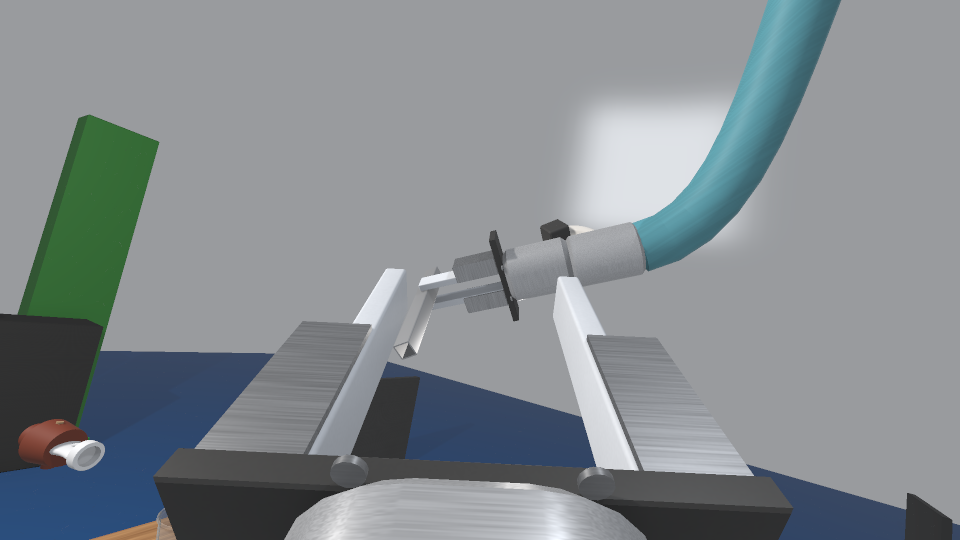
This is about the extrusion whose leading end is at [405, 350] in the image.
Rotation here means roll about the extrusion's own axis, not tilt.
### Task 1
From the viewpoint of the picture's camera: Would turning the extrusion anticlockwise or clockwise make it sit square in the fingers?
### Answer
clockwise
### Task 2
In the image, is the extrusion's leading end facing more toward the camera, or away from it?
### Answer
toward
